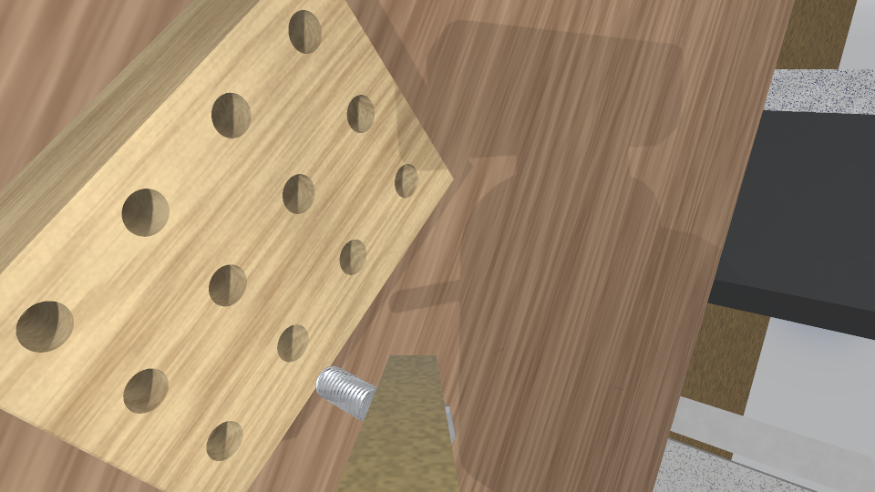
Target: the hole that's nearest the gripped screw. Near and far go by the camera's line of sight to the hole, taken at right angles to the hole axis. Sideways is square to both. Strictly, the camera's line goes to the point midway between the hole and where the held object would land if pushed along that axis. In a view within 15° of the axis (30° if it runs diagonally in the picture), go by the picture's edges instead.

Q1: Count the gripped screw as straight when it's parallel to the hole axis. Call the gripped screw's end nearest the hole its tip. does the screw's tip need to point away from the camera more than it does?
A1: no

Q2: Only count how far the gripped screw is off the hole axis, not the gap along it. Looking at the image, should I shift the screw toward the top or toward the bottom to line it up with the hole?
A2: Shift it toward the top of the image.

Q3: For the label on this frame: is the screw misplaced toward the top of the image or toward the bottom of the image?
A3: Bottom
